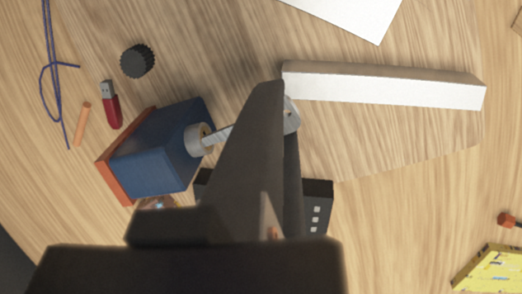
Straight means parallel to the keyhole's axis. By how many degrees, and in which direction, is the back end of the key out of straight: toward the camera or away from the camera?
10.0°, toward the camera
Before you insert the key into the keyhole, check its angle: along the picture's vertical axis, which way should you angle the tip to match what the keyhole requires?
Up
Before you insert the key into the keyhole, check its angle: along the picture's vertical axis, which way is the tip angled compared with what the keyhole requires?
Down
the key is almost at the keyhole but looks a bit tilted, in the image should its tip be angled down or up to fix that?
its tip should be angled up.
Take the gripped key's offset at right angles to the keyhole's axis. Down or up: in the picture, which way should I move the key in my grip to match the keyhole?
up
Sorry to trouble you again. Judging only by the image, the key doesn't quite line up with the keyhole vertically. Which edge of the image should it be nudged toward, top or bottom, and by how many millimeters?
Top, 2.9 mm
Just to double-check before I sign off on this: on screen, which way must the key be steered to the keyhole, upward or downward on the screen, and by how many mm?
Upward, 2.9 mm
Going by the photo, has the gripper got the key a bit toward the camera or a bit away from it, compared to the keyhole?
A bit toward the camera, 10.8 mm.
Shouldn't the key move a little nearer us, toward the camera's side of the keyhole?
No
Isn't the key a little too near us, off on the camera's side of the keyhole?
Yes
